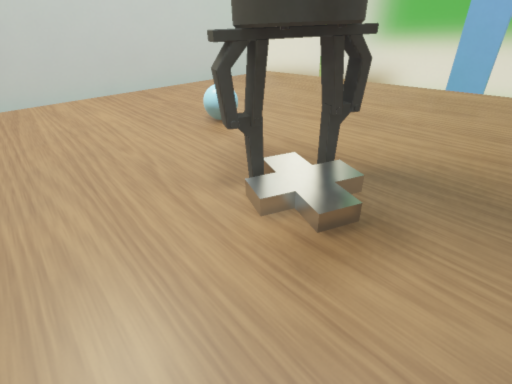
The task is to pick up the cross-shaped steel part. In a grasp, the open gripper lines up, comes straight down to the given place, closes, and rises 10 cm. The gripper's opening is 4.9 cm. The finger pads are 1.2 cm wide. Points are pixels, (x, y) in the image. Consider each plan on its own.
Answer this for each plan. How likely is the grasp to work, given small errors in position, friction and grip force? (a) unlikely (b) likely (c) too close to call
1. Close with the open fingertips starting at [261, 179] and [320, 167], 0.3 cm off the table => b
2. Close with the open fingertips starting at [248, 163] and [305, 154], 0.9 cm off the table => b
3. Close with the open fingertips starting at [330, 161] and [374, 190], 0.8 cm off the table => b
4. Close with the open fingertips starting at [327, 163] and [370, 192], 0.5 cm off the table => b
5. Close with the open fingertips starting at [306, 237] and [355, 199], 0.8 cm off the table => c
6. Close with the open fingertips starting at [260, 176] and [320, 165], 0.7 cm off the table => b
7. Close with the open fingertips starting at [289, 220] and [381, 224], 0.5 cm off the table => a
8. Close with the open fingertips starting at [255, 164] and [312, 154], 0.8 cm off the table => b
